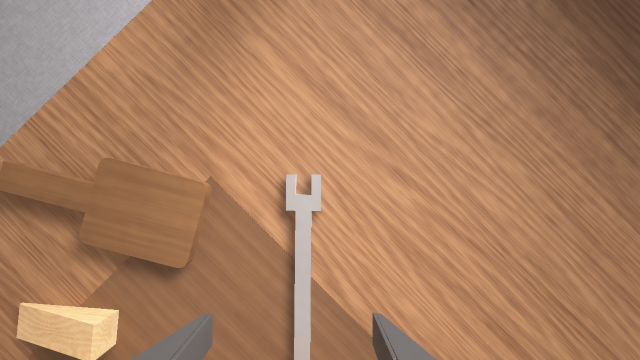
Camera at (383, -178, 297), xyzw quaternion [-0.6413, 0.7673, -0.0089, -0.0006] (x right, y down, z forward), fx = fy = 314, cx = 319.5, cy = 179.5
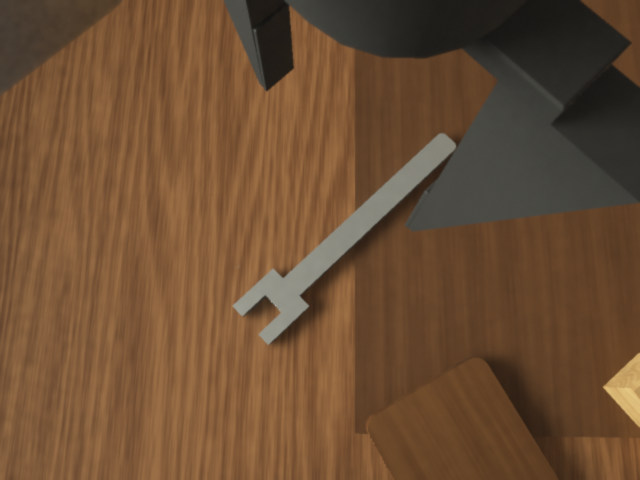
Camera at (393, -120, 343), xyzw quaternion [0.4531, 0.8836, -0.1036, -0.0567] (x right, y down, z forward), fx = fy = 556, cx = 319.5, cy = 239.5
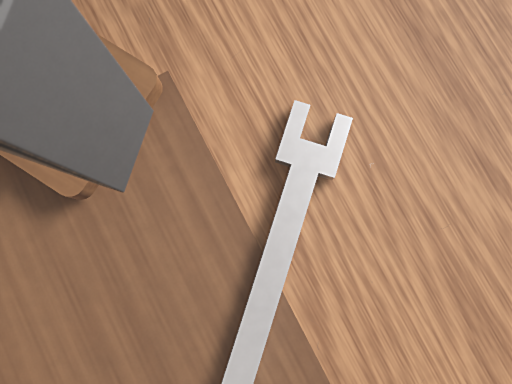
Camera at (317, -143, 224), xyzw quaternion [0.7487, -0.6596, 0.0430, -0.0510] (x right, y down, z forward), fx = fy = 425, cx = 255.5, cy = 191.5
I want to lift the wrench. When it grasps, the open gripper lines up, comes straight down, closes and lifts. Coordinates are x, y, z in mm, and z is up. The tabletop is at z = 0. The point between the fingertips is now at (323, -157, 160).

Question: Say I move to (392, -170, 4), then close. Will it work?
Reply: Yes

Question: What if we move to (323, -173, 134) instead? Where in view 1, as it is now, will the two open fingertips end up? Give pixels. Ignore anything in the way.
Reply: (258, 300) and (391, 300)

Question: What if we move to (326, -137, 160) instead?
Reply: (164, 329) and (324, 329)

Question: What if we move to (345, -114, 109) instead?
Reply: (162, 266) and (279, 266)

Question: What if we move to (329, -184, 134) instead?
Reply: (278, 285) and (412, 285)

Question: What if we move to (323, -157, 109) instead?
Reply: (241, 289) and (356, 288)
